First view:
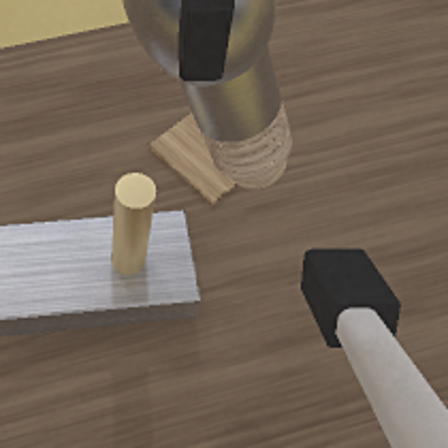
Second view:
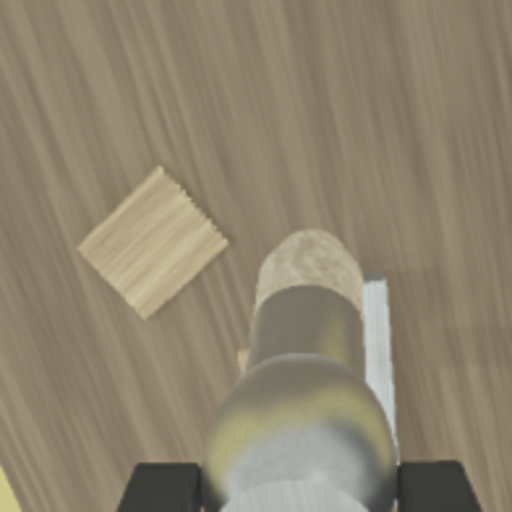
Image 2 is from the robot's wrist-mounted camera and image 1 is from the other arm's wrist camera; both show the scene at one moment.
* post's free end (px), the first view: (135, 190)
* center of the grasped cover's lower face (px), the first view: (257, 164)
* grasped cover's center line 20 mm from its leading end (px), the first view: (242, 119)
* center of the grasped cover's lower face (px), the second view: (311, 263)
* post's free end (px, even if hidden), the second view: (340, 409)
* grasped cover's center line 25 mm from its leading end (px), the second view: (307, 332)
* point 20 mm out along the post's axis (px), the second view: (345, 439)
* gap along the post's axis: 2.9 mm
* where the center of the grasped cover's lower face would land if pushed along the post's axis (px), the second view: (311, 261)
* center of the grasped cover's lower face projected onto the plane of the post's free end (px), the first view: (255, 170)
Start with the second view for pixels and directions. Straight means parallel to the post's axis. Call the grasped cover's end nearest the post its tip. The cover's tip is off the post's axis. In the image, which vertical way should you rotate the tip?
Down
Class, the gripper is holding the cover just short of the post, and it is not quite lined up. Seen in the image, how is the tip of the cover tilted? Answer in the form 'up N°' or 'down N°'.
up 22°
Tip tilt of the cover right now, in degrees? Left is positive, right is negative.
-3°
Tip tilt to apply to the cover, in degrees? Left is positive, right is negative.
+3°
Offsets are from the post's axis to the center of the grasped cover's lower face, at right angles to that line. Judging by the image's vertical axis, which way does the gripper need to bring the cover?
Down
